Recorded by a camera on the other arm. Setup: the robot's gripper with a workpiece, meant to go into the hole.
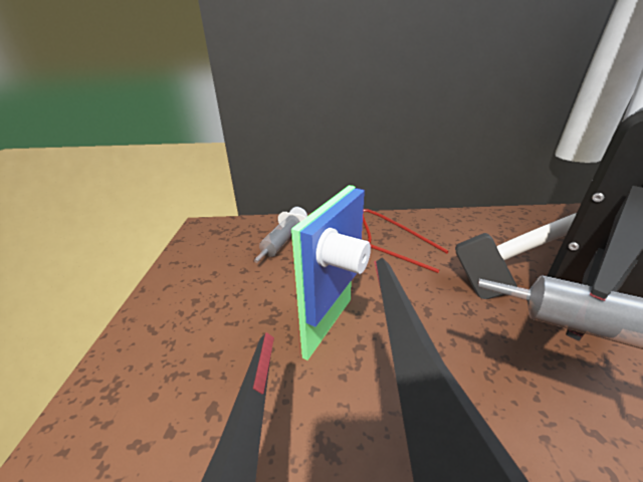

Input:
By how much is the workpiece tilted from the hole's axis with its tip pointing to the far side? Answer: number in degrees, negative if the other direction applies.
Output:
-3
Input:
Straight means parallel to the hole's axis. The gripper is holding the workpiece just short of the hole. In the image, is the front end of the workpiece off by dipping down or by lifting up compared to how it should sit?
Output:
down
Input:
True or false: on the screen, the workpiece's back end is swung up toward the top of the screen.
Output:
True
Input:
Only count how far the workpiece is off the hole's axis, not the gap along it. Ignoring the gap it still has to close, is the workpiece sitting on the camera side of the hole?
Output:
No
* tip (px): [478, 282]
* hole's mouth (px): [364, 258]
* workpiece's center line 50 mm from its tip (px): [617, 317]
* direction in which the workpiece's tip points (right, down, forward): [-0.89, -0.22, 0.39]
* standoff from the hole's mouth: 54.2 mm
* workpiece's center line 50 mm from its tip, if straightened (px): [619, 322]
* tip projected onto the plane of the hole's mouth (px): [368, 251]
